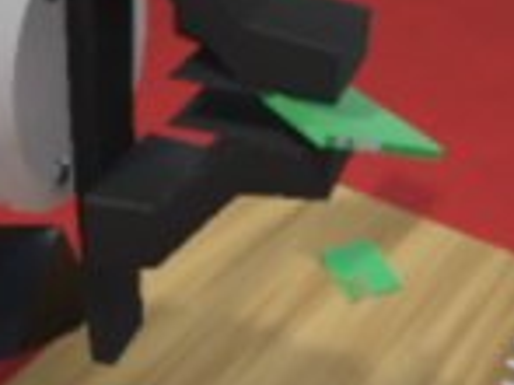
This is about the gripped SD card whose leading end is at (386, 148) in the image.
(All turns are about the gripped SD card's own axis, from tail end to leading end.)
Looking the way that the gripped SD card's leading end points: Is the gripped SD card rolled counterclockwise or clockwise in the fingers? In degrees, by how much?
18.1 deg counterclockwise
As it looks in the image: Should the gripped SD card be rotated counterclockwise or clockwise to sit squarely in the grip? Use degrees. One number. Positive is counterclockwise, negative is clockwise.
18.1
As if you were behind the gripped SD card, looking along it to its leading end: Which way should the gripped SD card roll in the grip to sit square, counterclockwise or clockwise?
clockwise
